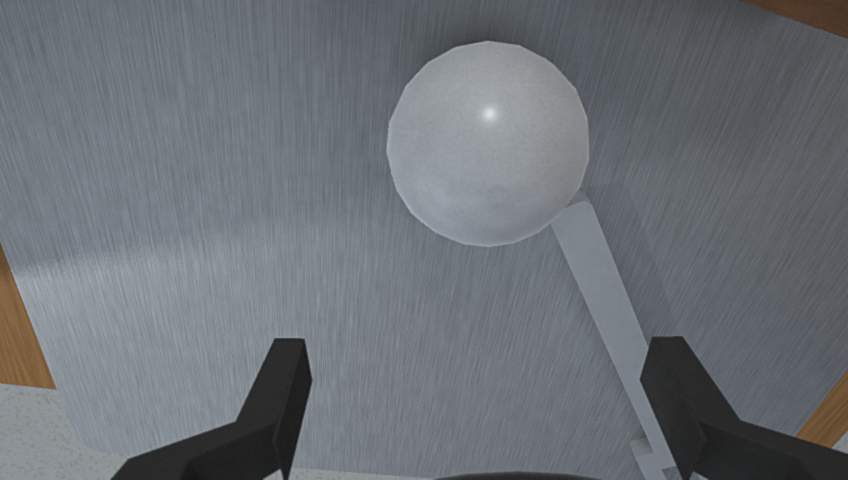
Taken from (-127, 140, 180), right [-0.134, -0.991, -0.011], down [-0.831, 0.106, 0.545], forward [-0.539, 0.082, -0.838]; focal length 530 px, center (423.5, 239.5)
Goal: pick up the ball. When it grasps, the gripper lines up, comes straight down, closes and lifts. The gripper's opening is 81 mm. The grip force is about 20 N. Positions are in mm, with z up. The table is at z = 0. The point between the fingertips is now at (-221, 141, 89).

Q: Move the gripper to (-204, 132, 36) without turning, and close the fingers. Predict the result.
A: It's held firmly, and lifts cleanly.

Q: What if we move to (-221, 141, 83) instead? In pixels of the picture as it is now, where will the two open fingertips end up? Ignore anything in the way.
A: (313, 342) and (637, 341)

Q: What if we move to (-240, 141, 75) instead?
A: (335, 371) and (622, 370)

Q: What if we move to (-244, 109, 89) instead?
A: (450, 412) and (764, 411)

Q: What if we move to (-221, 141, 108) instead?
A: (291, 424) and (675, 424)

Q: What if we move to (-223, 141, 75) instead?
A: (320, 328) and (627, 326)

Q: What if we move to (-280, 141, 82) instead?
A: (360, 476) and (620, 476)

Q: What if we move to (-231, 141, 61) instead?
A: (335, 314) and (610, 312)
